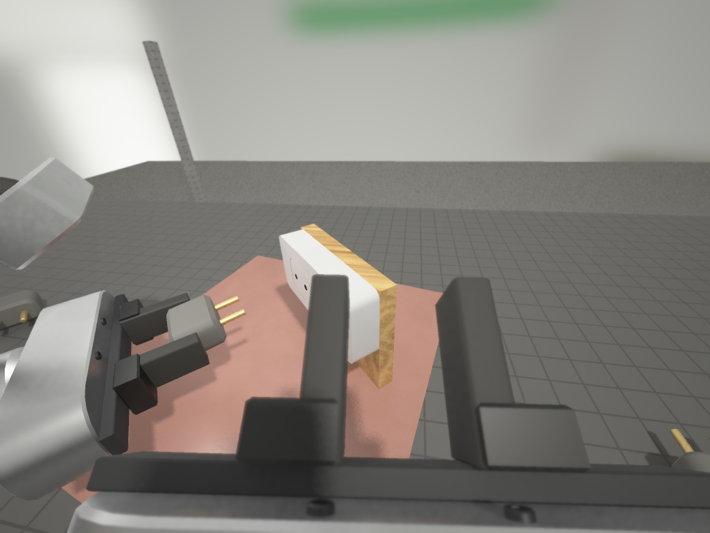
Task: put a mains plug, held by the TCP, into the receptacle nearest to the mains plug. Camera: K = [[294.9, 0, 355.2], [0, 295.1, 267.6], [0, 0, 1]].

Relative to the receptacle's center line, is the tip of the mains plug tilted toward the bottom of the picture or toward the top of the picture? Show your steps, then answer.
Tip at (241, 304)
30 mm back along its center line: (199, 323)
If it were straight, that would be at (197, 320)
The difference has a component of 4.3 px toward the bottom of the picture
At about 1.43 px/mm, that's 4.3 / 1.43 = 3.0 mm
Its back end leans asin(3.0 / 30) = 6° that way, so its tip points toward the top of the picture
Answer: Up
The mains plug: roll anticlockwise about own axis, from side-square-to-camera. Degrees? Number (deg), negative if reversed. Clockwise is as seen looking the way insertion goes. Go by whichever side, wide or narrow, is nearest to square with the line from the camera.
-35
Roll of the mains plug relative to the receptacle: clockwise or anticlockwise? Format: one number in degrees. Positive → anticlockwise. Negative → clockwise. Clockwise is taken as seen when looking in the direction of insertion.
0
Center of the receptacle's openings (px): (300, 281)
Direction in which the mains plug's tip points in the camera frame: [0.84, -0.41, 0.37]
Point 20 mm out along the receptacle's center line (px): (276, 290)
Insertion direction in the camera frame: [0.84, -0.30, 0.44]
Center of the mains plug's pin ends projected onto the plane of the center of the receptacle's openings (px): (300, 283)
